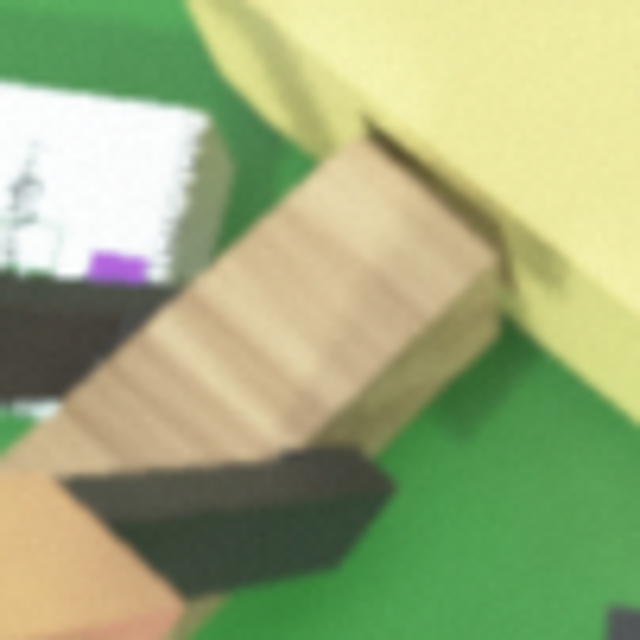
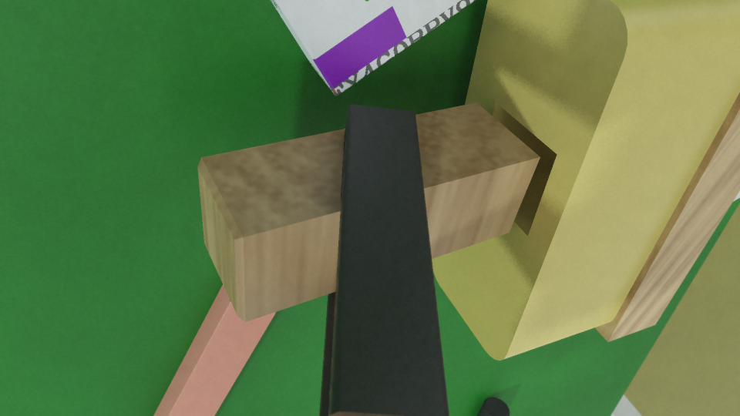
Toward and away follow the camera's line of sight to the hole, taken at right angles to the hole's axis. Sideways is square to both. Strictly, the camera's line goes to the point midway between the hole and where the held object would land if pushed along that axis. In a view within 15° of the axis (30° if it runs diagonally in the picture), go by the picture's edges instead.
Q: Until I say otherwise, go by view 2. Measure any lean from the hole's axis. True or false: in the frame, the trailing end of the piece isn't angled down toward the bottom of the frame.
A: False
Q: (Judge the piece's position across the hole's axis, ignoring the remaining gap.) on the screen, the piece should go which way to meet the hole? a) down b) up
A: a
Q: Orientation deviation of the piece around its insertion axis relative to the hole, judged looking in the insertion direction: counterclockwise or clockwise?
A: clockwise
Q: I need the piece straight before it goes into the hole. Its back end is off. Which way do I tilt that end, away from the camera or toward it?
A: Away from the camera.
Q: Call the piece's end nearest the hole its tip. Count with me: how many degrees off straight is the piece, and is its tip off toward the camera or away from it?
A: 5 degrees, away from the camera.
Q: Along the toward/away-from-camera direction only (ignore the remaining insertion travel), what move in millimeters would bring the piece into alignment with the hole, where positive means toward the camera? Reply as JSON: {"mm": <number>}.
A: {"mm": 2.5}
